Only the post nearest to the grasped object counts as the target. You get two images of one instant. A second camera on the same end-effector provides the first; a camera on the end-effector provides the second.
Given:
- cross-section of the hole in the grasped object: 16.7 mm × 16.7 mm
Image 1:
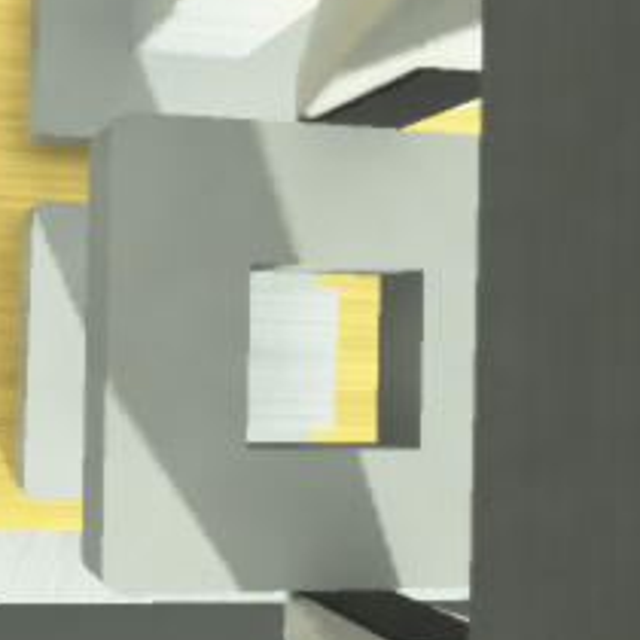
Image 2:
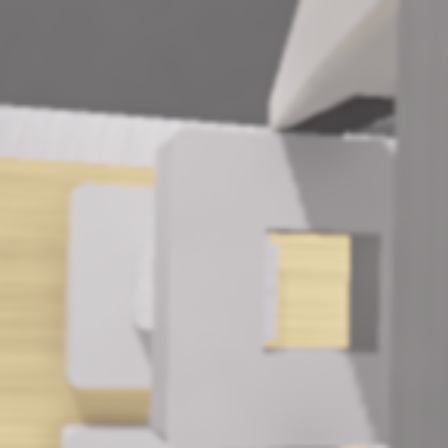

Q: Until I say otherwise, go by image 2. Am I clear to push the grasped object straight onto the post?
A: Not yet. Shift the grasped object 3.5 mm nearer to the camera. Then push it straight on.
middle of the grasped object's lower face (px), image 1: (298, 357)
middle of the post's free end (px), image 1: (268, 356)
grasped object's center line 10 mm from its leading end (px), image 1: (330, 357)
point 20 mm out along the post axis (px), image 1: (322, 357)
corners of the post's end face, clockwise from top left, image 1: (201, 281), (338, 288), (333, 429), (196, 426)
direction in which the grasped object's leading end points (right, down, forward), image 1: [-0.28, -0.01, 0.96]
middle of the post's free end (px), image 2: (231, 290)
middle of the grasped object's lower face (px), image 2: (295, 291)
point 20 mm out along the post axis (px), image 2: (265, 290)
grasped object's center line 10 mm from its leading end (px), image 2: (317, 291)
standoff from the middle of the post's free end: 23.2 mm
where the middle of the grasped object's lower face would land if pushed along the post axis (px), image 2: (251, 290)
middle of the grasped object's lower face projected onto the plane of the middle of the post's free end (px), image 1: (238, 356)
